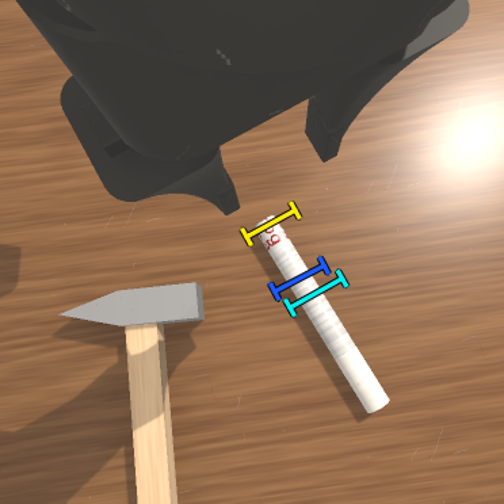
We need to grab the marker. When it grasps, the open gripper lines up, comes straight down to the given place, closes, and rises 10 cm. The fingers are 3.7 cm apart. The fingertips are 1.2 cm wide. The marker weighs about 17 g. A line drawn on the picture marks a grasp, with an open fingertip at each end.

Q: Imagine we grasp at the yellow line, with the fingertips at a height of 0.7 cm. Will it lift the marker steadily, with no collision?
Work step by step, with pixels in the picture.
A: Open fingertips: (246, 236) and (295, 210)
Way in: clear.
The fingers overlap it by 0.9 cm from their tips.
Width at the pads: 1.5 cm
Once gripped, the pads press on it head-on.
Weight: about 17 g
Center of mass: (320, 312), 6.8 cm horizontally from the middle of where it's gripped
The pads can hold that.
Answer: Yes.
